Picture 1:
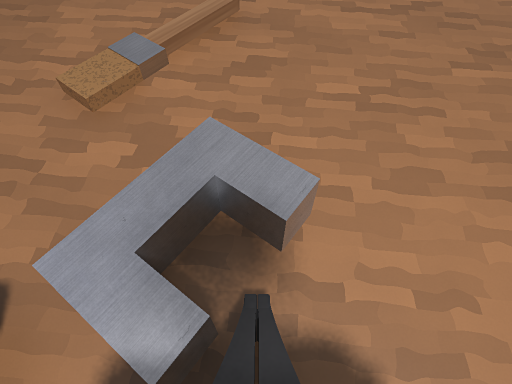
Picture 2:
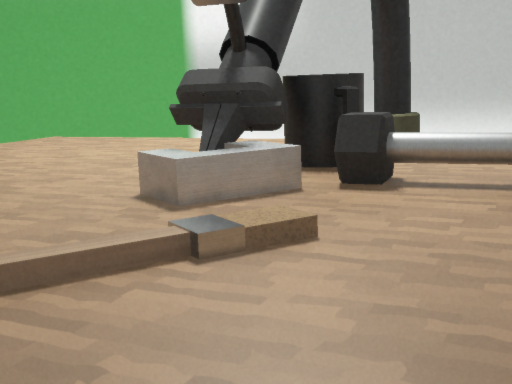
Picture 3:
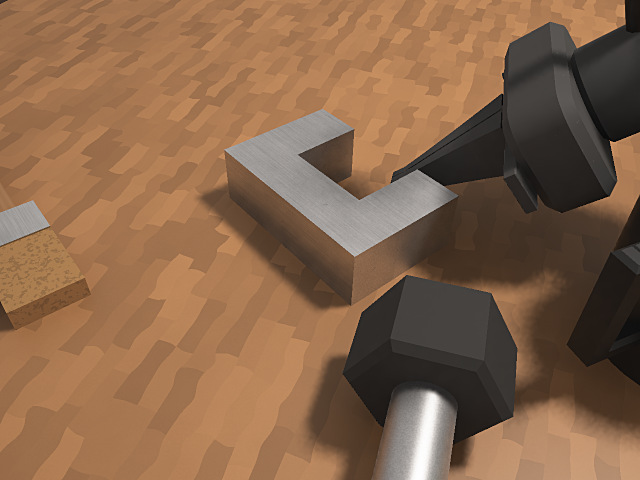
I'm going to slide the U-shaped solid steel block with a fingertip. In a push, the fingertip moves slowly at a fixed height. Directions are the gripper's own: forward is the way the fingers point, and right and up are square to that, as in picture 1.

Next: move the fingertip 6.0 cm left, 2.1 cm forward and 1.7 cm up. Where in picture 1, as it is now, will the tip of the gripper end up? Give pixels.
(135, 247)

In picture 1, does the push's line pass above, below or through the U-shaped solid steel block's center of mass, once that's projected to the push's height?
Below it

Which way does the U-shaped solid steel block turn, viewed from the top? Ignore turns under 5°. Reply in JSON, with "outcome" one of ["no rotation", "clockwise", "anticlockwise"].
{"outcome": "clockwise"}

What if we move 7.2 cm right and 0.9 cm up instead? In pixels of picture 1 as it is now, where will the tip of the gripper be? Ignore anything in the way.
(421, 287)
